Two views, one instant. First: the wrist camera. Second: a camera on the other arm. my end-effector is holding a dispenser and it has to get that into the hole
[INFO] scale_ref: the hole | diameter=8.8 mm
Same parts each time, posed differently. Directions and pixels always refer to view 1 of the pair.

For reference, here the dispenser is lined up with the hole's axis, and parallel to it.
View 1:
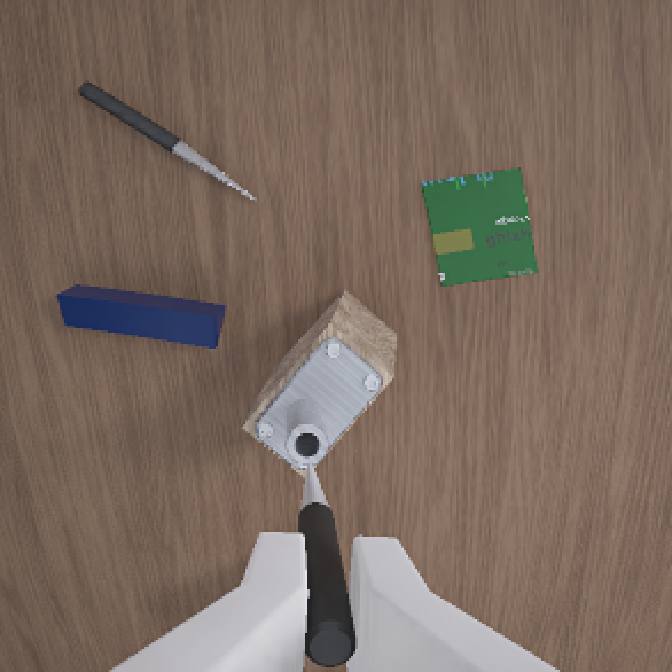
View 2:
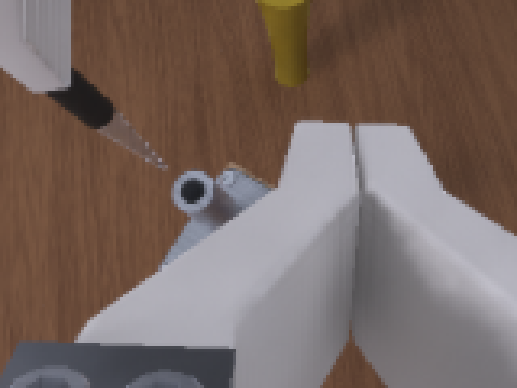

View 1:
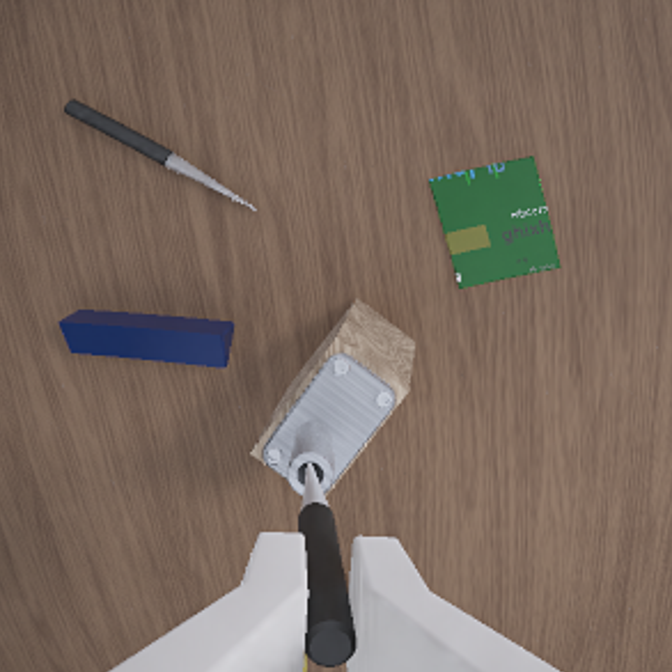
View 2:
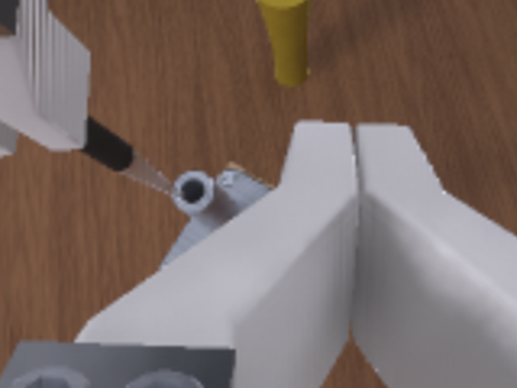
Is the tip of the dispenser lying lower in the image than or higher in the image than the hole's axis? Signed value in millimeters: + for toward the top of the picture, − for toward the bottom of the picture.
+5.0

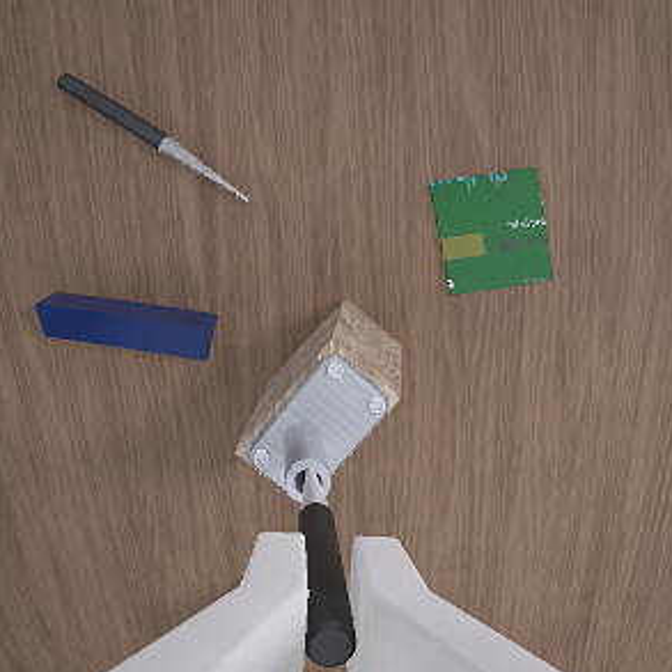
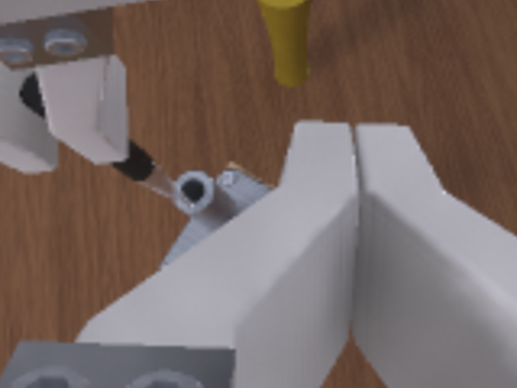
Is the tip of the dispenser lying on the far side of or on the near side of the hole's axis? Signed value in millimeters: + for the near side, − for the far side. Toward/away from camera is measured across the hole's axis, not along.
+5.6

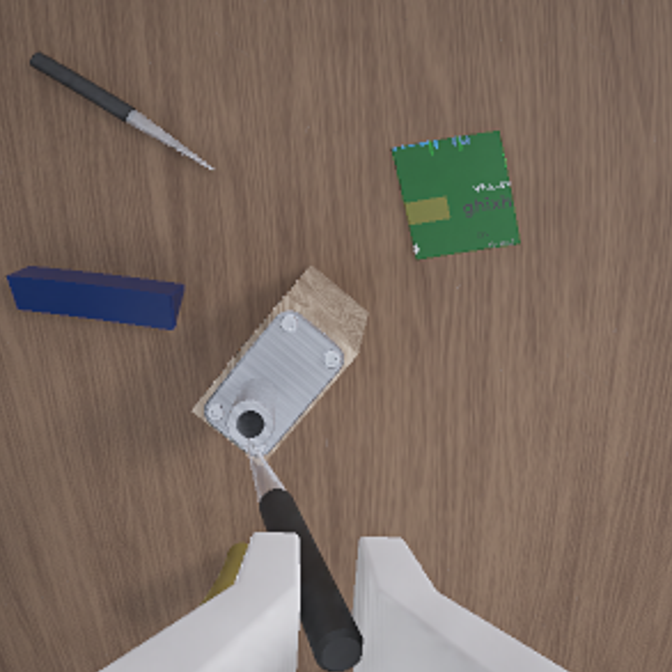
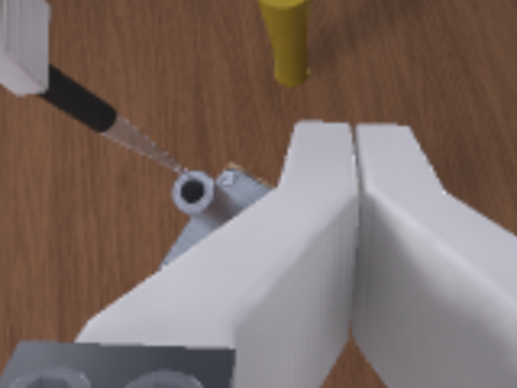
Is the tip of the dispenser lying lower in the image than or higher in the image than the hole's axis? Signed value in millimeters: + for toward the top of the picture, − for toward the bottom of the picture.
-4.4

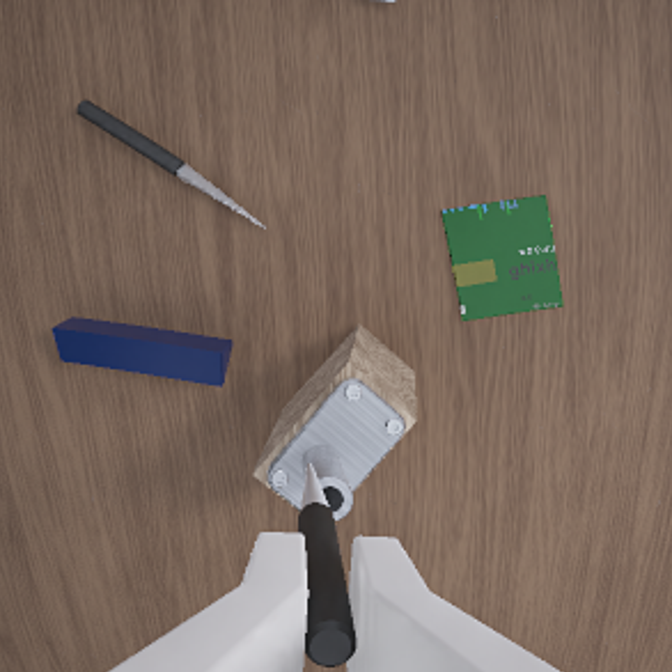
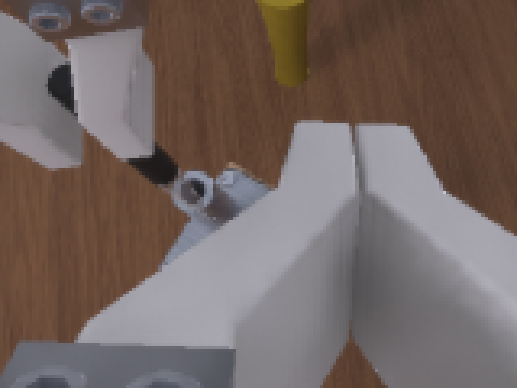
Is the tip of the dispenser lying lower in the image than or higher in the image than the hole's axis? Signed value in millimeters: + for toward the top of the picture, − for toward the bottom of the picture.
+11.5

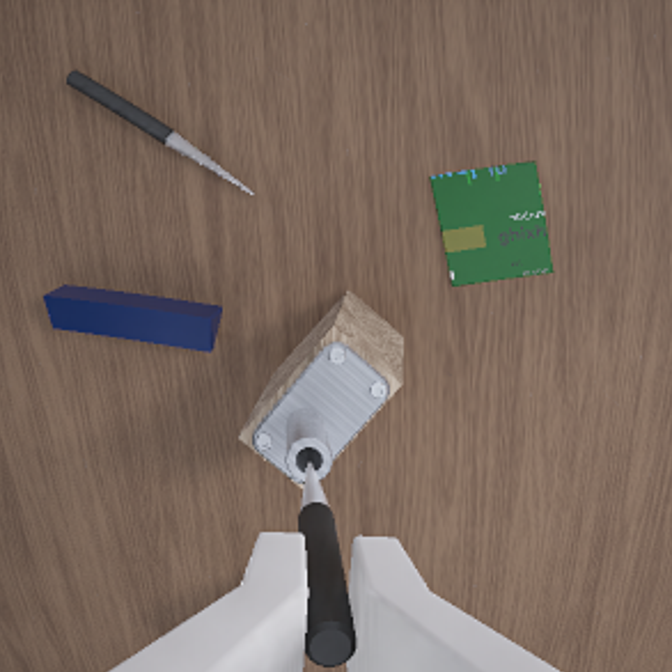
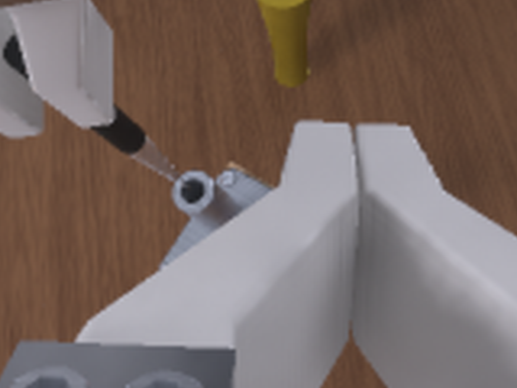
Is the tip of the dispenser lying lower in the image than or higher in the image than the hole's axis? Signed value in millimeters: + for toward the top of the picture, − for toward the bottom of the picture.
+0.1
